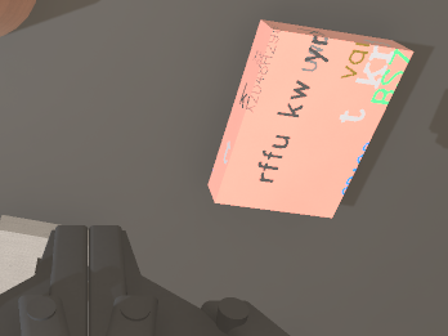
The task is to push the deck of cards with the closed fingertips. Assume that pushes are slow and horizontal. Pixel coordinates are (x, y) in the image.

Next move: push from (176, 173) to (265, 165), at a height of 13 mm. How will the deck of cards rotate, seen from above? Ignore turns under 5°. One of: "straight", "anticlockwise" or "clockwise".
anticlockwise
